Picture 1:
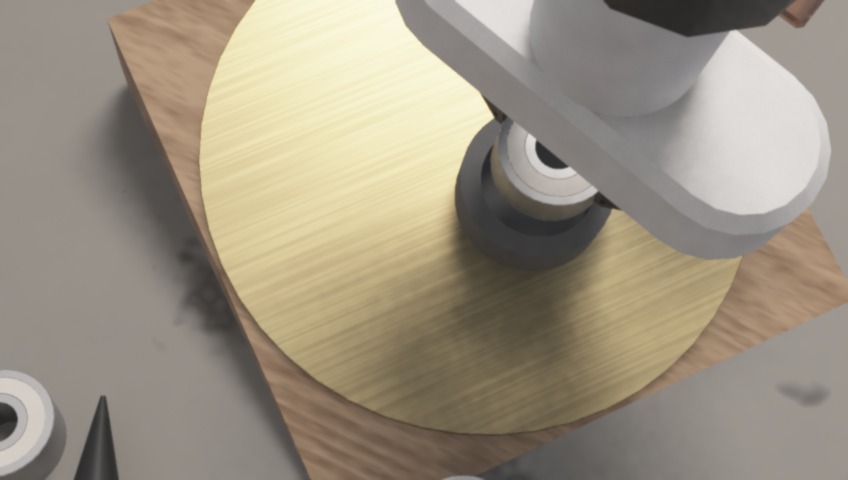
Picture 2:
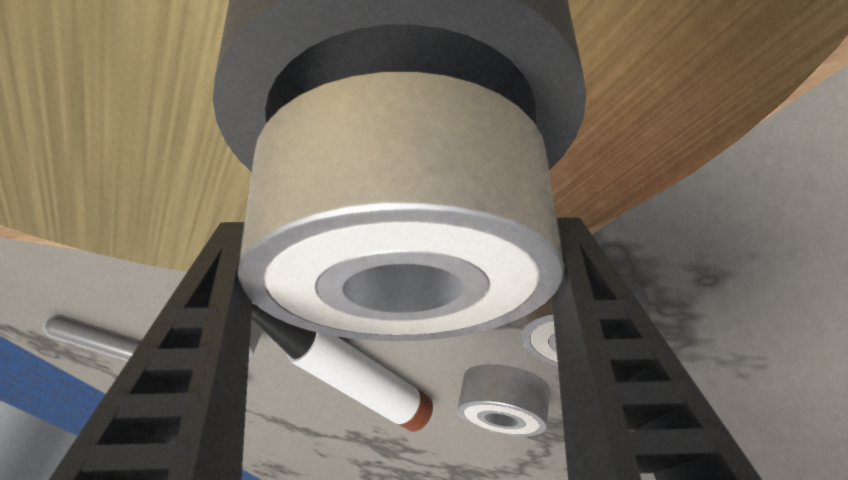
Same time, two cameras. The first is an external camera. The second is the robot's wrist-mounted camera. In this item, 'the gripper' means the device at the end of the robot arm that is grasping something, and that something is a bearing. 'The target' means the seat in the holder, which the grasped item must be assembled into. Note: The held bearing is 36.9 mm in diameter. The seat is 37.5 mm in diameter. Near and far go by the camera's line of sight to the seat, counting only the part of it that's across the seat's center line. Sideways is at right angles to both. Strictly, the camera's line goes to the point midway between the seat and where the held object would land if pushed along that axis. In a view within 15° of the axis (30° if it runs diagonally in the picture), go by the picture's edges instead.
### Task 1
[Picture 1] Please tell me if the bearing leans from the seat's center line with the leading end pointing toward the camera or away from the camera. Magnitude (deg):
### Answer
0 deg

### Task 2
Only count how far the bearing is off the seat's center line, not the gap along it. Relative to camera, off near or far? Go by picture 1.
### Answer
Far

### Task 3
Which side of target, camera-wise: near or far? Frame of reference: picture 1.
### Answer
Far.
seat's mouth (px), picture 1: (538, 180)
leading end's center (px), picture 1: (548, 164)
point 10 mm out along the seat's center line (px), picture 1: (543, 170)
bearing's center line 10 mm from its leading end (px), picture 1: (554, 154)
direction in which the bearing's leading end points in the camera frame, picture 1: [-0.09, 0.27, 0.96]
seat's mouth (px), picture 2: (402, 130)
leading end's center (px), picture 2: (401, 175)
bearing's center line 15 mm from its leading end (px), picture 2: (403, 281)
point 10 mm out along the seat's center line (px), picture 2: (403, 189)
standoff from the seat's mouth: 9.6 mm
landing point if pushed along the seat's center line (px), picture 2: (401, 117)
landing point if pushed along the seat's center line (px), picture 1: (543, 174)
